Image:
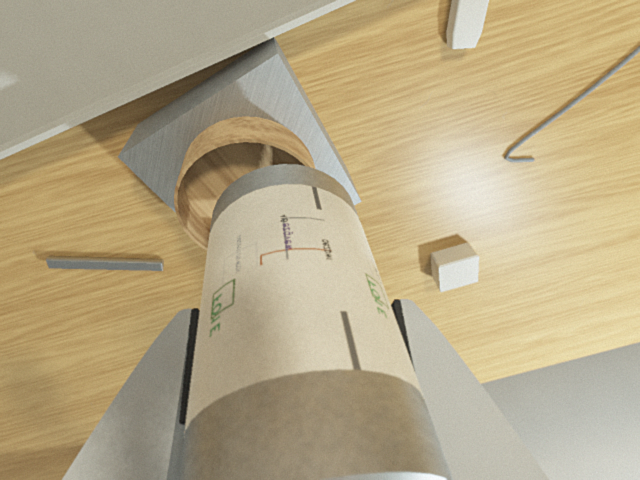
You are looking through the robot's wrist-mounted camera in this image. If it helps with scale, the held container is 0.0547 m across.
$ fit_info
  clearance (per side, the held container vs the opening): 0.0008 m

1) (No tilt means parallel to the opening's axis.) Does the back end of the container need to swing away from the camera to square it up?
No
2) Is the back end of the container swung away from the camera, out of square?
Yes
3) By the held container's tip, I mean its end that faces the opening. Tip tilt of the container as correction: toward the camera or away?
As correction, the tip should be tilted 2° away from the camera.
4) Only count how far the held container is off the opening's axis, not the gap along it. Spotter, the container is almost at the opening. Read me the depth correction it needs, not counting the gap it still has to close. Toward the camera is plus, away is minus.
+0.8 mm
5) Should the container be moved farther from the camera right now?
No
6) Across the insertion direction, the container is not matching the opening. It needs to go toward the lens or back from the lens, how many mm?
Toward the lens, 0.8 mm.
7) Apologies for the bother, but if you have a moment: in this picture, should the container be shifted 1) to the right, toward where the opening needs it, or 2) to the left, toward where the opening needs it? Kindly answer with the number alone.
2
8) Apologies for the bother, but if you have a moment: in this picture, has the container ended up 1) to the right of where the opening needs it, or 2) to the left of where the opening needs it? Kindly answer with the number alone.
1
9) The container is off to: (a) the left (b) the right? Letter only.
b
